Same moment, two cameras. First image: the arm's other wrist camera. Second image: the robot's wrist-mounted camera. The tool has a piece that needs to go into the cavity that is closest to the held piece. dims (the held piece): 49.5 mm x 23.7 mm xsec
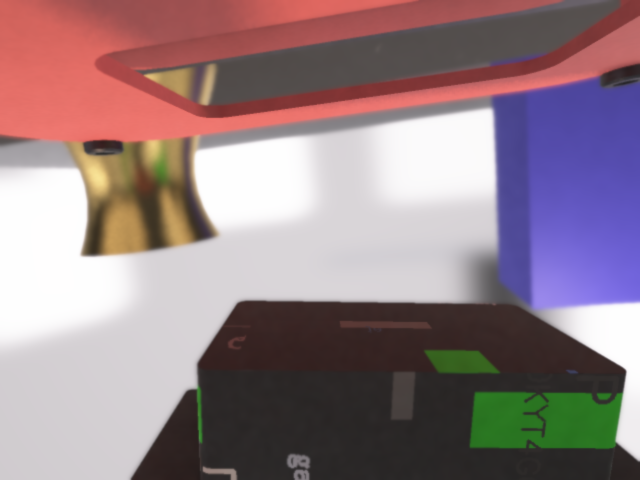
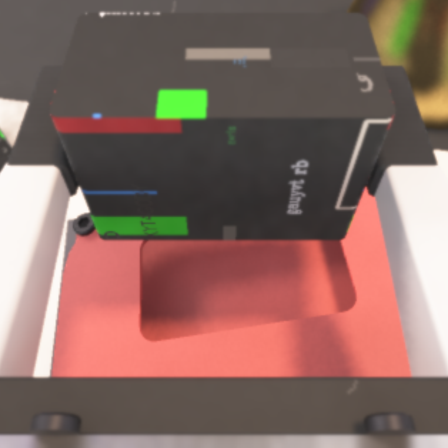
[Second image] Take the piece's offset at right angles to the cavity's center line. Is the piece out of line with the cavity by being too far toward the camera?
No
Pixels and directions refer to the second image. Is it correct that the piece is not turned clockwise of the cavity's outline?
No
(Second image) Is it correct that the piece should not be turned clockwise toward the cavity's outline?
Yes
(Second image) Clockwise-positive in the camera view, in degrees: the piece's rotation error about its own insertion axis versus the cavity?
6°
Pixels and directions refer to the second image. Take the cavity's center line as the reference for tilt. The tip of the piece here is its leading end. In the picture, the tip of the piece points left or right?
left
